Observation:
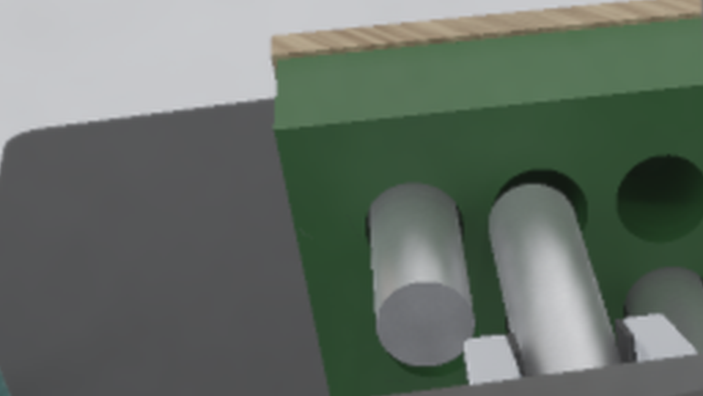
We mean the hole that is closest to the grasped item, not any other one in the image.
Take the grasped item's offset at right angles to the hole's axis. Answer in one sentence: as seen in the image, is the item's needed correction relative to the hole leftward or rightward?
Its needed correction is rightward.
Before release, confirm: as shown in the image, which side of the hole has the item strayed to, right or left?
Left
